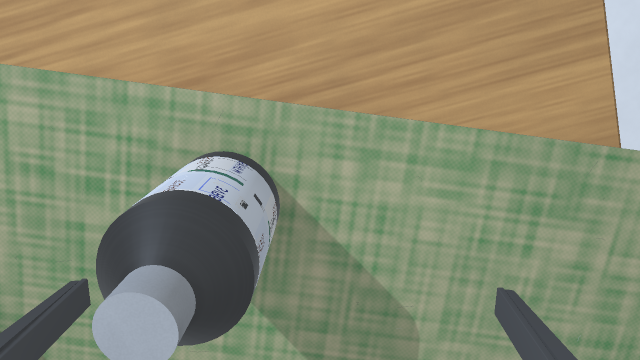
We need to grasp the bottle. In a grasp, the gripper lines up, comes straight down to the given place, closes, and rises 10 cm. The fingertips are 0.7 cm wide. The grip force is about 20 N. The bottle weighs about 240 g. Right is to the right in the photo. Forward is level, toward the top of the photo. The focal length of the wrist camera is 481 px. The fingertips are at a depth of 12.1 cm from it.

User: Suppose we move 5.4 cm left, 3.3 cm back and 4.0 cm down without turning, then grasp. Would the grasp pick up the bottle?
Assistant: Yes.

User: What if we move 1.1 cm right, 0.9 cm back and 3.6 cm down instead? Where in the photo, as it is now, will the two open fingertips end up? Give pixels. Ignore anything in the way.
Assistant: [177, 264] and [489, 270]
